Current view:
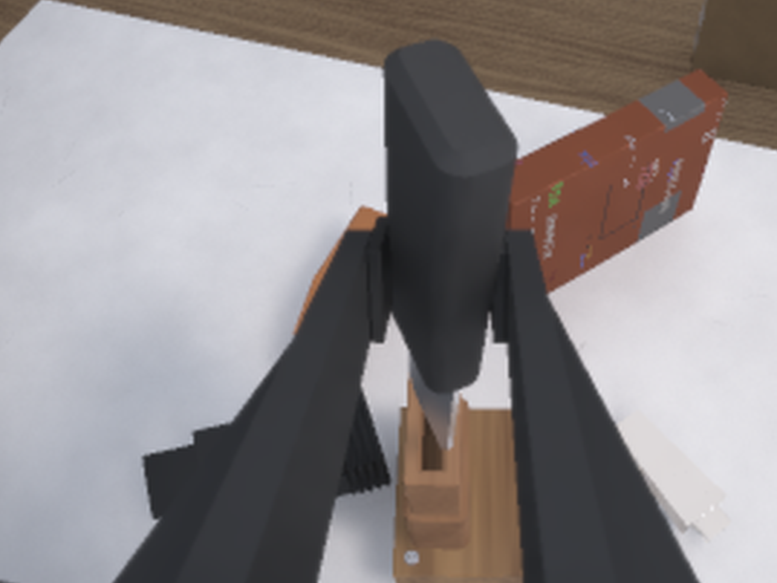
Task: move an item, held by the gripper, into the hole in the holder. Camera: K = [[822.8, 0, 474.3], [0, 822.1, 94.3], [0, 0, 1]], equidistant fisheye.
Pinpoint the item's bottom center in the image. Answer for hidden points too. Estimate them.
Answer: [429, 420]

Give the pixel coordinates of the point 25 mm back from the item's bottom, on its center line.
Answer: [431, 377]

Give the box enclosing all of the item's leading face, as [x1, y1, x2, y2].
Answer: [415, 392, 444, 448]

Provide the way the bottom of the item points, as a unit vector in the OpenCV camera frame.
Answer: [-0.07, 0.69, 0.72]

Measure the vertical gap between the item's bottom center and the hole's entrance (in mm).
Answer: 10.4

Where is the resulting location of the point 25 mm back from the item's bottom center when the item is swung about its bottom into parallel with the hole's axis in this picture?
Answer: [423, 373]

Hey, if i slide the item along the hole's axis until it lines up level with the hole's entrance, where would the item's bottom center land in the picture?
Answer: [431, 436]

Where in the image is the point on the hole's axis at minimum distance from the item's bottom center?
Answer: [430, 405]

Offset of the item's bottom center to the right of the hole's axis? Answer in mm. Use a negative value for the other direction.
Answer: -0.8

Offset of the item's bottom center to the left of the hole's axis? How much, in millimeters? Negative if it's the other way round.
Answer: 0.8

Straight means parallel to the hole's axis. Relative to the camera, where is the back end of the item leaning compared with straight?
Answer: Toward the camera

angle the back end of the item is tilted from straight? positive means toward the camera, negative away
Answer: +2°

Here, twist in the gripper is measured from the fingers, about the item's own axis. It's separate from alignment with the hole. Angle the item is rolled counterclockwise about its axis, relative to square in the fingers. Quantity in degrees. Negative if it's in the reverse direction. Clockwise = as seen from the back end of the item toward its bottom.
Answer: 25

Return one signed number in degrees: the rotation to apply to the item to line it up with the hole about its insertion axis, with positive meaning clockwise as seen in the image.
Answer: 25

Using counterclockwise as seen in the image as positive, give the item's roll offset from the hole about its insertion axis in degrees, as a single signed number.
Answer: 25

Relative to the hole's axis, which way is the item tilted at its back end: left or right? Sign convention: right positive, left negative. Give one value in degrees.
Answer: 4

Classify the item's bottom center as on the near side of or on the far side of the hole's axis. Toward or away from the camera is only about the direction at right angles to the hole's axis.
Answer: Near side

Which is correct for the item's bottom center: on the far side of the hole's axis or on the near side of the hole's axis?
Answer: Near side
